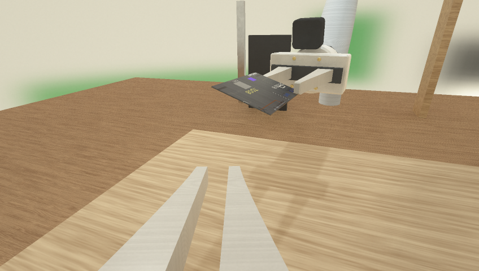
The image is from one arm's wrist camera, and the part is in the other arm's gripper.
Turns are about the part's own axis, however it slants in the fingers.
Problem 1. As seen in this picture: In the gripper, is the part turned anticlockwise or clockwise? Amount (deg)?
18° clockwise

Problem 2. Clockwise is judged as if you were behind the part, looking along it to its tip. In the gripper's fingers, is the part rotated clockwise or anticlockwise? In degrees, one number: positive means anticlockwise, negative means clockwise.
18
